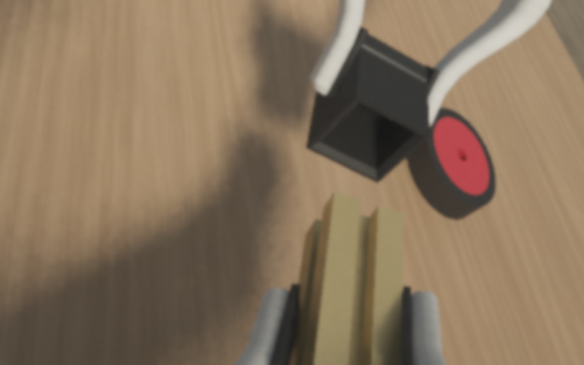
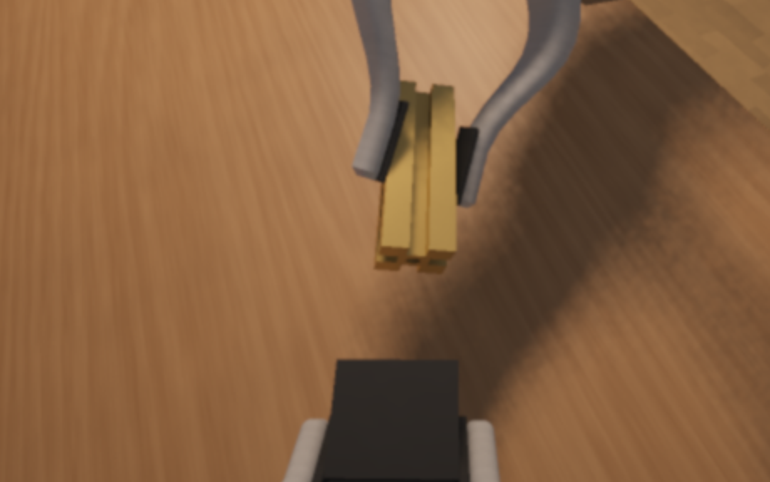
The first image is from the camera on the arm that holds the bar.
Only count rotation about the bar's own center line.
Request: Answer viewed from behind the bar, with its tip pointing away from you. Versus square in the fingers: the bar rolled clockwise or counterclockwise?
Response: clockwise

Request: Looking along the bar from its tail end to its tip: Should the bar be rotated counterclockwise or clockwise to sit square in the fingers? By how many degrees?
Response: 25 degrees counterclockwise

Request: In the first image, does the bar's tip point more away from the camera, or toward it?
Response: away

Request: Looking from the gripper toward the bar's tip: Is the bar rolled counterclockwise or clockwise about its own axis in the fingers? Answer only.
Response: clockwise

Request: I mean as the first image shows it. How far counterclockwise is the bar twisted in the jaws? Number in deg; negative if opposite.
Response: -25
